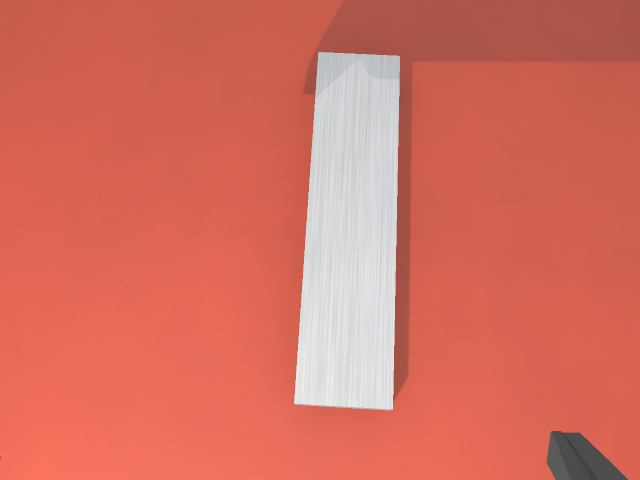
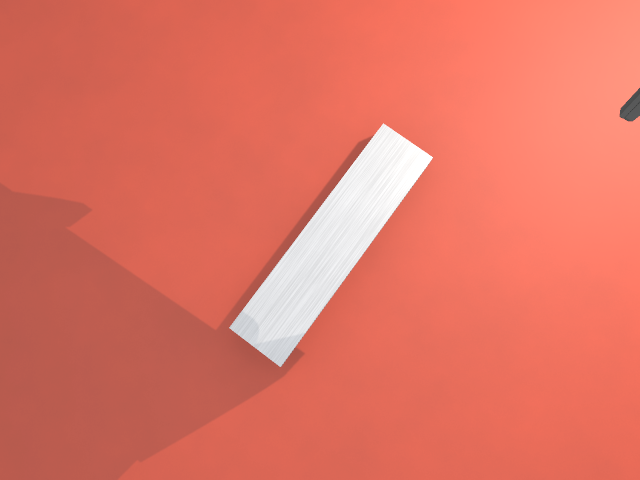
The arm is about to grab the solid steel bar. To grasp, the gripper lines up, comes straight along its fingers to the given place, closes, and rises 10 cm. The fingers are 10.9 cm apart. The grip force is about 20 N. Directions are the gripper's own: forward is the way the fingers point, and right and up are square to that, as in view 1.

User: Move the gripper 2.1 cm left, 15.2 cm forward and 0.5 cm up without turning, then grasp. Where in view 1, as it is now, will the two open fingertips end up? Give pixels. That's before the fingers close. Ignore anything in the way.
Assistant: [130, 216] and [376, 217]

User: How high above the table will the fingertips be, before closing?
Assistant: 0.6 cm

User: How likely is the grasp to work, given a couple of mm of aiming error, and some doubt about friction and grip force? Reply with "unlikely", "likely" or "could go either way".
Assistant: unlikely
